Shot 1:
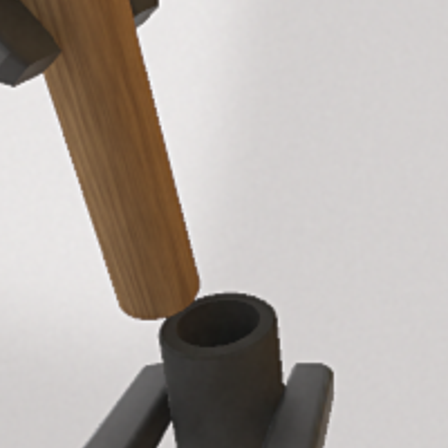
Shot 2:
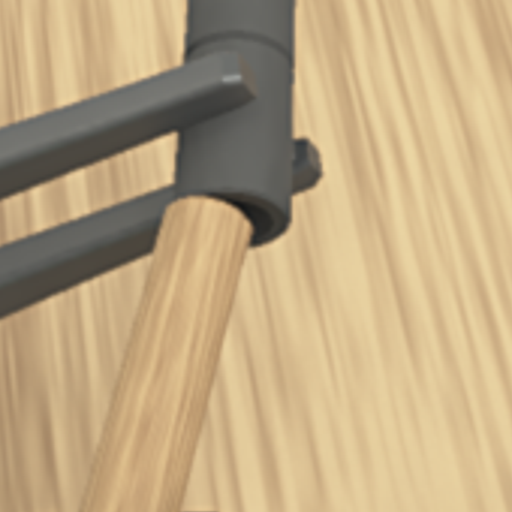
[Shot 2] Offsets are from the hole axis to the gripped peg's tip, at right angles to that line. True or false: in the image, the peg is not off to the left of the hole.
False
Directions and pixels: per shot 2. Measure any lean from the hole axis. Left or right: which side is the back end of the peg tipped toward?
Left
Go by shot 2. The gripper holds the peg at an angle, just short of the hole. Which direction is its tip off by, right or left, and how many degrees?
Right, 10.6 degrees
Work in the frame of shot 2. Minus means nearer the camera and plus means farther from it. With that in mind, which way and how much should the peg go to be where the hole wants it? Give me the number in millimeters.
+7 mm
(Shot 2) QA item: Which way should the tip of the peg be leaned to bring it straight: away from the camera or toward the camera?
The tip should be leaned 5.0° away from the camera.
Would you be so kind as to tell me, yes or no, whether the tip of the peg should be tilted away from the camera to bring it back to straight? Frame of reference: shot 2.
Yes
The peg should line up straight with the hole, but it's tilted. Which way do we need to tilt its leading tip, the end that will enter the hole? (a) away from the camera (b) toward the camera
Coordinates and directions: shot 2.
a
